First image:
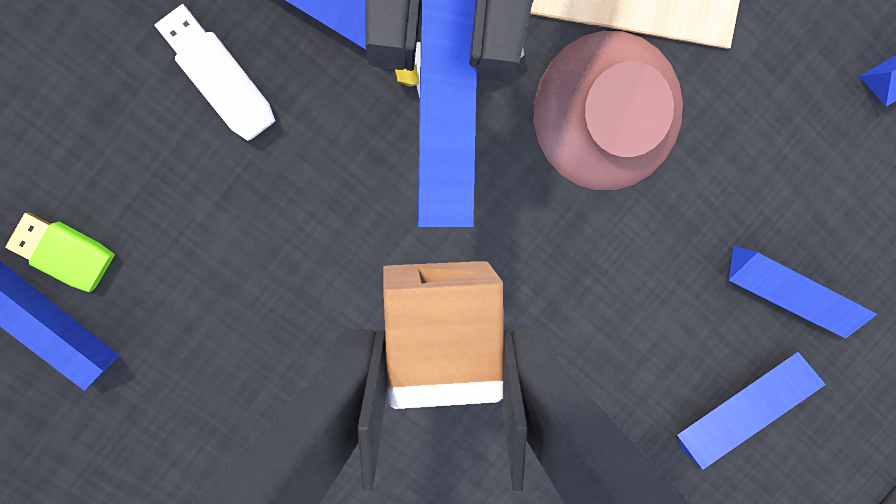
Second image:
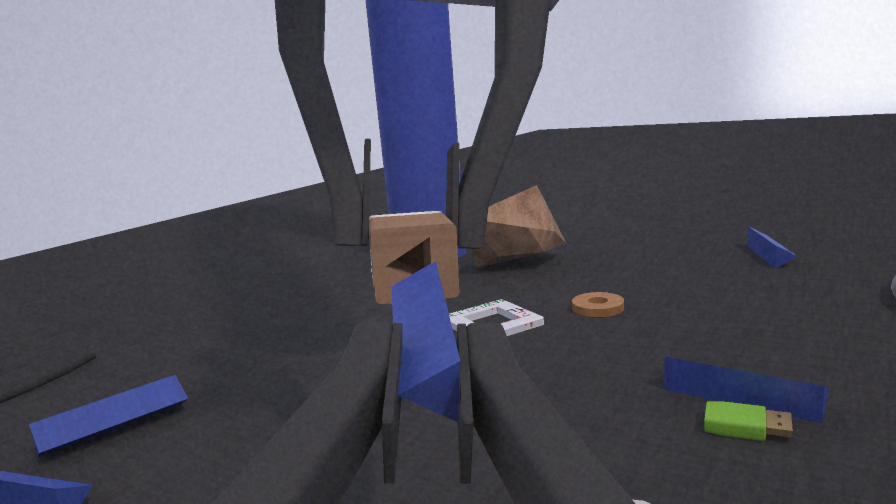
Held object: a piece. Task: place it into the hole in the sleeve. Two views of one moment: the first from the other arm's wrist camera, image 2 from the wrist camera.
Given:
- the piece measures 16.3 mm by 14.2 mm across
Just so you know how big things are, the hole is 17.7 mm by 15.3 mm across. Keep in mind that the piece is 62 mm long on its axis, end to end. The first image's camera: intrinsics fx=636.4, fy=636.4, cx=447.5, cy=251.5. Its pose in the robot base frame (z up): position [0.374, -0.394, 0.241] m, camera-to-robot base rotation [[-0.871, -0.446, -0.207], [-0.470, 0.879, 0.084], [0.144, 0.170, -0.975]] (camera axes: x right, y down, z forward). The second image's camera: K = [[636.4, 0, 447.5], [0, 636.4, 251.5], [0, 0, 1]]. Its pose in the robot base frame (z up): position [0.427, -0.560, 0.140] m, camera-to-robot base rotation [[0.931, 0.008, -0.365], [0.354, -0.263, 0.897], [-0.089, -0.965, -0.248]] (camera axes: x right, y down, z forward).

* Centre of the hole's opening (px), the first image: (439, 274)
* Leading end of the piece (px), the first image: (436, 226)
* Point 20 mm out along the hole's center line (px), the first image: (437, 195)
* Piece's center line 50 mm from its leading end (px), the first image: (440, 27)
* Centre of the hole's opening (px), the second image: (416, 263)
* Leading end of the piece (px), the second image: (420, 285)
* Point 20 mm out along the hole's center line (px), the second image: (423, 278)
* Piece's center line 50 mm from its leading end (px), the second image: (434, 366)
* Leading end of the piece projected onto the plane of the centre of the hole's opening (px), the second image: (417, 276)
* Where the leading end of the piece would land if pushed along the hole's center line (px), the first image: (437, 270)

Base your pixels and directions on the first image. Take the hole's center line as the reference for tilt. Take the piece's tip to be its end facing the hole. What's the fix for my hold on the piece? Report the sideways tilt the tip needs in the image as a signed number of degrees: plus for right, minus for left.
3°

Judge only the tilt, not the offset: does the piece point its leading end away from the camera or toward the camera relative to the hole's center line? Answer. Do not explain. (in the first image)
Toward

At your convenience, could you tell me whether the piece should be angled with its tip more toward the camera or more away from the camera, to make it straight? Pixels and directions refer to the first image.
Away

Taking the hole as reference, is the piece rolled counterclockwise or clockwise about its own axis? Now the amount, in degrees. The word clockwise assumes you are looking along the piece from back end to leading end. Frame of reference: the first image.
Clockwise, 2°

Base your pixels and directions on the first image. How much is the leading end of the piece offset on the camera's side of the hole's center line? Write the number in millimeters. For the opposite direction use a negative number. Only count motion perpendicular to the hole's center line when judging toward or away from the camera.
-4

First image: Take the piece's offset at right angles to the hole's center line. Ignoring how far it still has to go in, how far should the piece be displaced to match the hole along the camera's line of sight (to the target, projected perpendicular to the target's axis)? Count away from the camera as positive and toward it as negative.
-4 mm
